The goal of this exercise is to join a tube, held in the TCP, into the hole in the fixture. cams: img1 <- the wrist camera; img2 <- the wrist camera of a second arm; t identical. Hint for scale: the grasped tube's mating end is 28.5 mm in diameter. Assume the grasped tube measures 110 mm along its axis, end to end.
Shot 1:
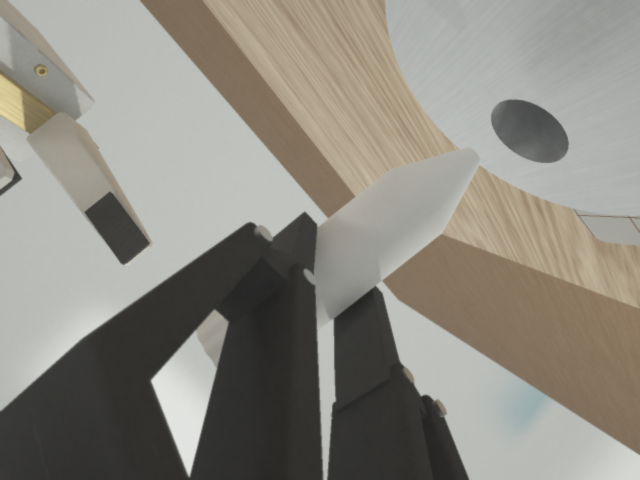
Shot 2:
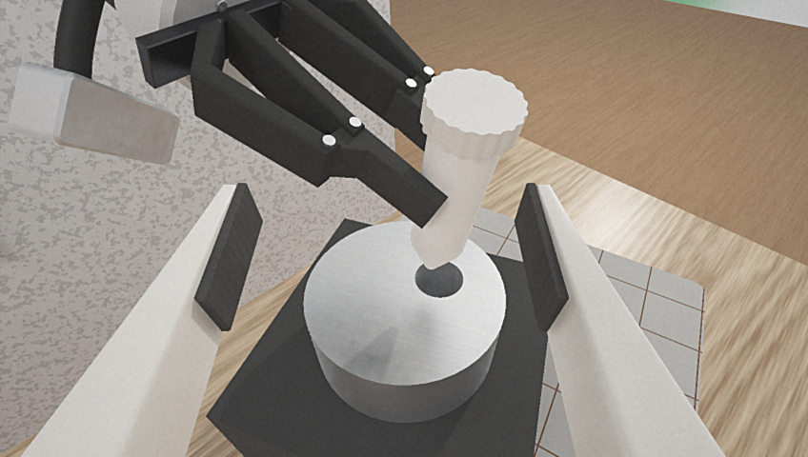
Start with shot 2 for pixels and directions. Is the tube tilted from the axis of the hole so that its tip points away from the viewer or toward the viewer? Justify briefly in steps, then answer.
If it were straight, the tube would be seen about 41° from end-on
It's seen about 32° from end-on
Its back end leans 41 - 32 = 9° toward the viewer, so its tip points away from the viewer
Final answer: away
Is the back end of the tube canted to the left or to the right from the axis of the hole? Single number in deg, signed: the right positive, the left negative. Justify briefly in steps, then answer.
Tip at [430, 263]
50 mm back along its center line: [446, 208]
If it were straight, that would be at [434, 194]
The difference has a component of 12.7 px to the right
At about 2.14 px/mm, that's 12.7 / 2.14 = 5.9 mm
Its back end leans asin(5.9 / 50) = 7° that way, so its tip points to the left
Final answer: 7
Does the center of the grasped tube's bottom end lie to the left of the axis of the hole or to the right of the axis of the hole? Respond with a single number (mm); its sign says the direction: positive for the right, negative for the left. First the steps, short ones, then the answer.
Tip at [430, 263], hole at [439, 277]
Gap along the axis ≈ 22.7 mm
Pushed straight in, it lands at [429, 288]
Its miss has a component of 8.6 px to the left
Scale that way ≈ 1.64 px/mm
Offset = 8.6 / 1.64 = 5.2 mm
Final answer: -5.2
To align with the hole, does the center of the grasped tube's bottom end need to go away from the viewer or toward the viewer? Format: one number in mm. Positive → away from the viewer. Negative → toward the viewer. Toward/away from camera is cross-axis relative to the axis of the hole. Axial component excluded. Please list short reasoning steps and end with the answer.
Shot 2: tip at [430, 263], hole at [439, 277]
Shot 1: tip at [473, 155], hole at [527, 132]
Let g be the gap along the axis, d the offset away from shot 2's camera, and s the offset to the right in shot 2
s ≈ -5.3 mm
In shot 2 it looks 7.5 mm out along the axis: 0.63 g + 0.77 d + 0.01 s = 7.5
In shot 1 it looks -8.7 mm across the axis (right is positive): 1.0 d - 0.03 s = -8.7
Solving: g = 22.8 mm, d = -8.9 mm
Final answer: 8.9
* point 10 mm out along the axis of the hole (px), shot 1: [510, 151]
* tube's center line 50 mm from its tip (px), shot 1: [360, 244]
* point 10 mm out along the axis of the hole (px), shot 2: [439, 267]
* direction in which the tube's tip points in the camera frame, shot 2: [-0.09, 0.57, 0.82]
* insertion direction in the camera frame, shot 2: [0.01, 0.71, 0.70]
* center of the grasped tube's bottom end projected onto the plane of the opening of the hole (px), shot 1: [513, 110]
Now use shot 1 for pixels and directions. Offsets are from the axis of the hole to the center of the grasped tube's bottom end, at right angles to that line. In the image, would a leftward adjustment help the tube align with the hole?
No
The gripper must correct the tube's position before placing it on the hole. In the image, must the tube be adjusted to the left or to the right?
To the right
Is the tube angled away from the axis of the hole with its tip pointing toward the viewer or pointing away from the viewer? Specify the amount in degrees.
toward, 7 deg
